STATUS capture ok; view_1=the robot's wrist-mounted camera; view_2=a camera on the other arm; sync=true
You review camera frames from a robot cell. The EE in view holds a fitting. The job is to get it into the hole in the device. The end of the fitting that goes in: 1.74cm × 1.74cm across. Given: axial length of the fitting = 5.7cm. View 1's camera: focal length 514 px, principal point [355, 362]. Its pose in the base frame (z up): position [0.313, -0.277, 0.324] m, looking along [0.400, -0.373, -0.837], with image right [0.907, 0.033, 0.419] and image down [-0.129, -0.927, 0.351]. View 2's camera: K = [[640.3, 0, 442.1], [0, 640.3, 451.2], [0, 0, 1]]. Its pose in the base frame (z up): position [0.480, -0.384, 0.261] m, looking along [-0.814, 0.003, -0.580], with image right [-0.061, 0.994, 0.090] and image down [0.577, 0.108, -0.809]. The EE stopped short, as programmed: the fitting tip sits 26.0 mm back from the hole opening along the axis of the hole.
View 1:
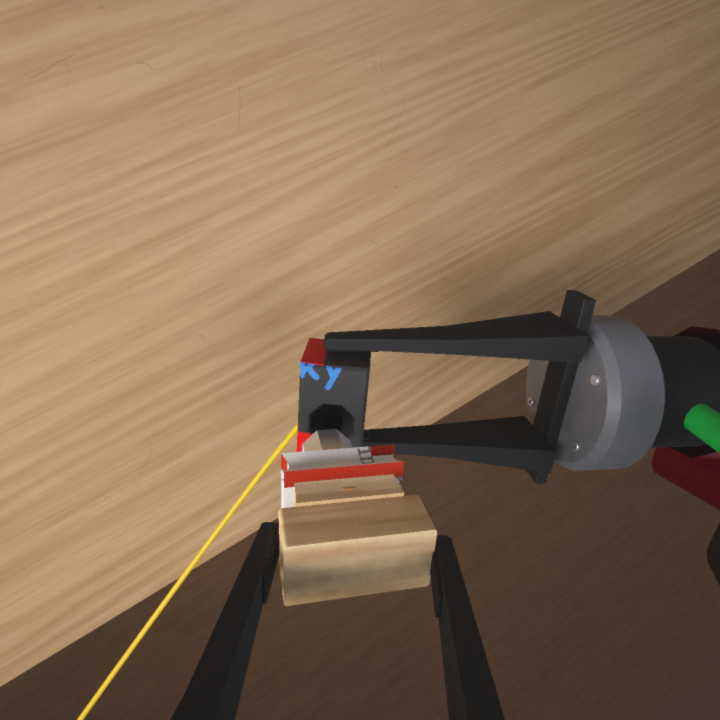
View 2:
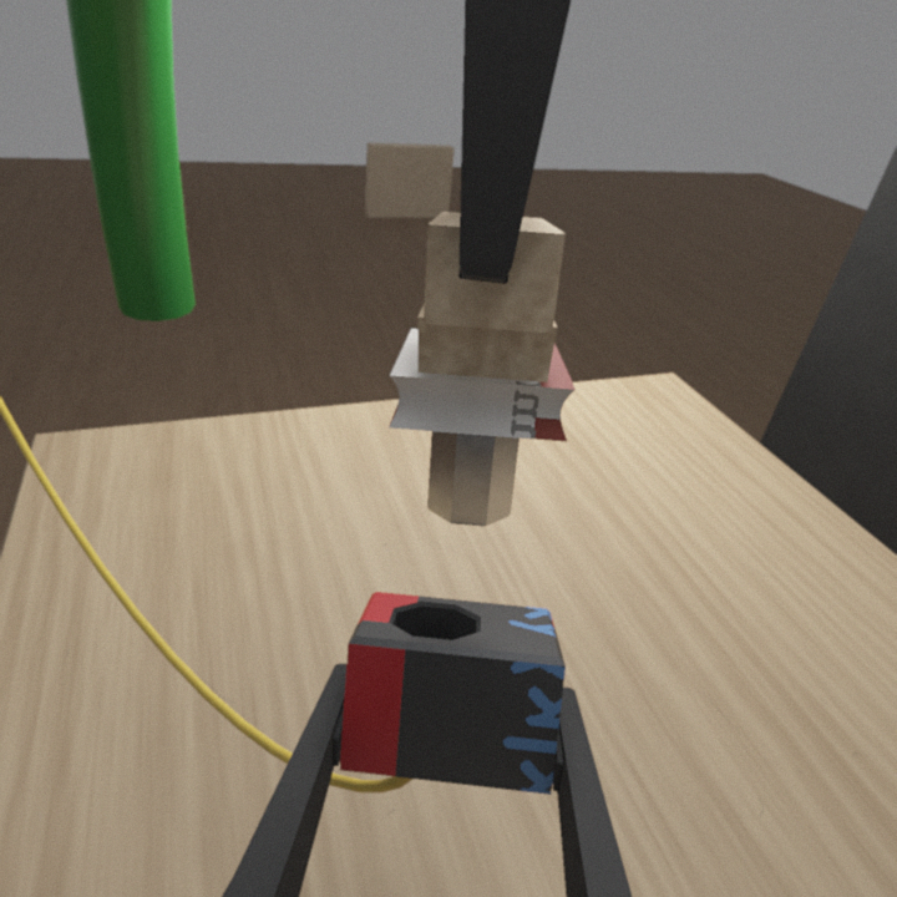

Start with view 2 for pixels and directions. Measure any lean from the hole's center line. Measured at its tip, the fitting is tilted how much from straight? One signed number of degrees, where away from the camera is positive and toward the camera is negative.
+15°
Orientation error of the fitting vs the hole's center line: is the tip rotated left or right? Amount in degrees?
0 degrees
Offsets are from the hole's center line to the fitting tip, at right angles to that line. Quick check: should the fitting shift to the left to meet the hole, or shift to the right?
It should shift to the left.
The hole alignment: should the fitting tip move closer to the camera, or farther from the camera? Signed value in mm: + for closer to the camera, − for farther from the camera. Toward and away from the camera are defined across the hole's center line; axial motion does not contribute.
-0.1
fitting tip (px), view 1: [325, 448]
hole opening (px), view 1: [331, 424]
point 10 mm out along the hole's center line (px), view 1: [329, 437]
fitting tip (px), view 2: [468, 505]
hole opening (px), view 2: [435, 619]
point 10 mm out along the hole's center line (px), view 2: [439, 575]
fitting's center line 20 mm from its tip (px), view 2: [476, 417]
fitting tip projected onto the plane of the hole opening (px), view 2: [458, 621]
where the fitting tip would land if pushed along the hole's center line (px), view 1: [332, 414]
